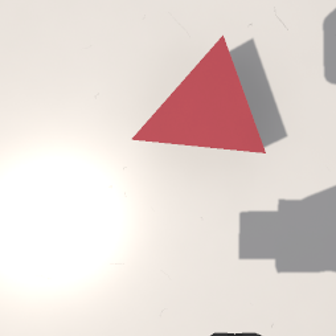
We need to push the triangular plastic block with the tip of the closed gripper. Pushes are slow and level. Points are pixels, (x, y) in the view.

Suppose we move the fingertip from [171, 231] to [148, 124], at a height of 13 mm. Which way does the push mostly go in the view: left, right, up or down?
up

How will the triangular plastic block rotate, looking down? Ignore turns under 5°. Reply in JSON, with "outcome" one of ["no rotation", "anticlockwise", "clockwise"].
{"outcome": "clockwise"}
